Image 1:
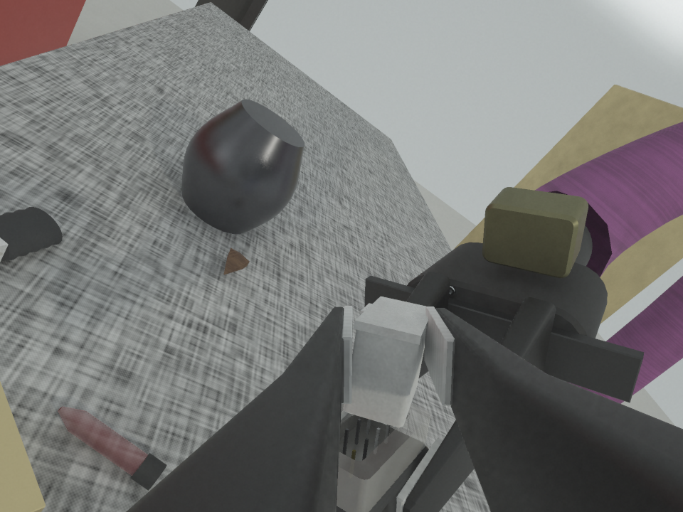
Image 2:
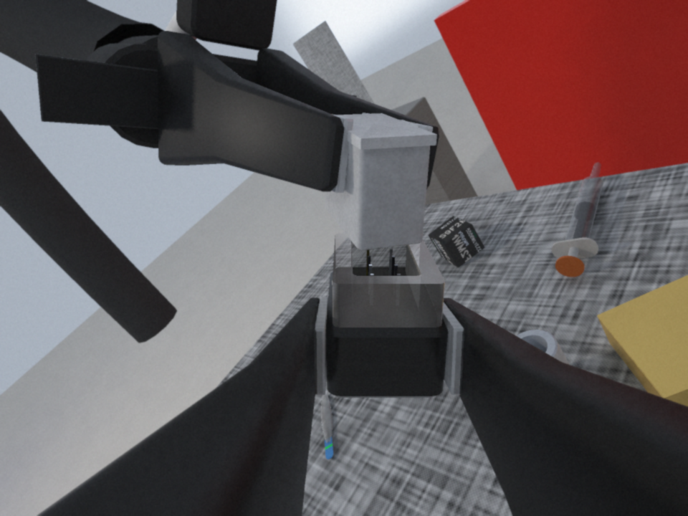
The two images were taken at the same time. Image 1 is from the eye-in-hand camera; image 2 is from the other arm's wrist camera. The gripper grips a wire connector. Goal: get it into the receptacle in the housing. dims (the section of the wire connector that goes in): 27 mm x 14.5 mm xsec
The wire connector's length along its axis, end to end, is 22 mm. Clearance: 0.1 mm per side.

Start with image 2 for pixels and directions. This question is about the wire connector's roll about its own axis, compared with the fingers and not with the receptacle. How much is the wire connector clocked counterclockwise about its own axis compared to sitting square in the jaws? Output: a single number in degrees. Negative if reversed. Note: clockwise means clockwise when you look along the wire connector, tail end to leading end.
-15
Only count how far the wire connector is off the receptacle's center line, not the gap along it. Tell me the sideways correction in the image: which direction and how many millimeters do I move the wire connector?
Right, 3.1 mm
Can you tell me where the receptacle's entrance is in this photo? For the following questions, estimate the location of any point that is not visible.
(382, 254)
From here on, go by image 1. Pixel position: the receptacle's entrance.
(363, 423)
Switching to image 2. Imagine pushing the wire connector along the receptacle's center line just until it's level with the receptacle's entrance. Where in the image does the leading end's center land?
(369, 258)
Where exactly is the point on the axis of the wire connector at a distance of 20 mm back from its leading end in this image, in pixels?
(372, 136)
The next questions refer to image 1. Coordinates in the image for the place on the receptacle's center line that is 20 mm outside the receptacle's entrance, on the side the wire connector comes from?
(373, 353)
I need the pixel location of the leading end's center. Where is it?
(383, 397)
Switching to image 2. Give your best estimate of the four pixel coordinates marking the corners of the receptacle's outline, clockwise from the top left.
(351, 237), (406, 237), (422, 275), (352, 275)
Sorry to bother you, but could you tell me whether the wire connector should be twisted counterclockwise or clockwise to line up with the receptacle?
Clockwise
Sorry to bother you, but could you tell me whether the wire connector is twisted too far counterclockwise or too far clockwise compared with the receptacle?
Counterclockwise
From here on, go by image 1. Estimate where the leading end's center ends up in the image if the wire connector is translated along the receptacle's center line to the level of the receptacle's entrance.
(379, 425)
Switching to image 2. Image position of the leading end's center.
(370, 224)
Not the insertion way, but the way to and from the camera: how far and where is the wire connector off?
2.6 mm too close to the camera
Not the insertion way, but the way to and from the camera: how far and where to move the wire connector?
2.6 mm farther from the camera
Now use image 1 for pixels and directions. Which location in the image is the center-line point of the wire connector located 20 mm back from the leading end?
(396, 322)
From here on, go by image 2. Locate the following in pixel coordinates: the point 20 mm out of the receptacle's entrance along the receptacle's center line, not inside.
(385, 171)
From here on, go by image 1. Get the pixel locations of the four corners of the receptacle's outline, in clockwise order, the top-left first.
(309, 435), (366, 393), (411, 413), (360, 463)
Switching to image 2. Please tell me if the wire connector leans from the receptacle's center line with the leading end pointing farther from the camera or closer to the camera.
farther
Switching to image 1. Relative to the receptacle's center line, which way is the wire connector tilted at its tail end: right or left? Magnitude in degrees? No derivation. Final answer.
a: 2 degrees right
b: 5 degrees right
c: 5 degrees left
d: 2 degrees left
a
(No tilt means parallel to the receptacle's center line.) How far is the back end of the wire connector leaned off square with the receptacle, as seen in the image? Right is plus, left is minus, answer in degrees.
2°
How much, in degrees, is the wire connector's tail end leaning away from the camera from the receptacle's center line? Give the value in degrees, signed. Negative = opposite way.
5
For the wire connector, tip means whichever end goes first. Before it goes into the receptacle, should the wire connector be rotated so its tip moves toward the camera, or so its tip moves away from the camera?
It should be rotated so its tip moves away from the camera.
